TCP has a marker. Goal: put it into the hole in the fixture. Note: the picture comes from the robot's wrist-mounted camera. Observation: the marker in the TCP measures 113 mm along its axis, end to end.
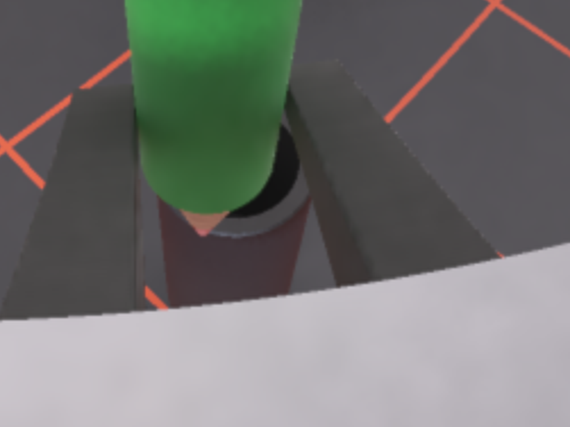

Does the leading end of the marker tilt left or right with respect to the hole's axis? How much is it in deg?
Left, 1 deg

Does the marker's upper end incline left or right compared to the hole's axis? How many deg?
Right, 1 deg

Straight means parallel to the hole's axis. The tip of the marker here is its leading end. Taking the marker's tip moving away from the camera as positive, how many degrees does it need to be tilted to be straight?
-2°

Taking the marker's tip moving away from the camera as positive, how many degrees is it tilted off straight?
2°

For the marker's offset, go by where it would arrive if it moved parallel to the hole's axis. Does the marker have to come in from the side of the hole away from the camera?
No

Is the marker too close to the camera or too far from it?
Too close

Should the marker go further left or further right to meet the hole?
right

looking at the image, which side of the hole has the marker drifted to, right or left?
left
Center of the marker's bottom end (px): (203, 230)
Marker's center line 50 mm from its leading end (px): (211, 46)
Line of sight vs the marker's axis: 21 deg
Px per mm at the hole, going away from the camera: 5.6
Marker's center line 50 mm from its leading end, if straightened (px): (201, 29)
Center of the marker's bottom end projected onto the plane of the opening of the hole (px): (203, 236)
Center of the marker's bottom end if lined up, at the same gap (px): (236, 153)
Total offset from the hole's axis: 13.8 mm
